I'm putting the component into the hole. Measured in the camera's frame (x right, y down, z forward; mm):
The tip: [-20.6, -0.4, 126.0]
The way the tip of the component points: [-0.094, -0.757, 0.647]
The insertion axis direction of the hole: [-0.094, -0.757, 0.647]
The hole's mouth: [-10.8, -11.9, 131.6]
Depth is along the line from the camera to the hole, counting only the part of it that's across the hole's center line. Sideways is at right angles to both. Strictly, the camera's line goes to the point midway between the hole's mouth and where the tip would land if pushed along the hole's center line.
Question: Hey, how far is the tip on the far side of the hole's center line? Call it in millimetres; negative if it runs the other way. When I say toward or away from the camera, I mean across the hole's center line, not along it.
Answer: 4
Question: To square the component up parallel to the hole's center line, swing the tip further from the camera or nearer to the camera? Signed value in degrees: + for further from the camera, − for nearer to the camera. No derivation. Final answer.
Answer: 0
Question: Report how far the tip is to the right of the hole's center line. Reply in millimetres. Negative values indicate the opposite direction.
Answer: -11
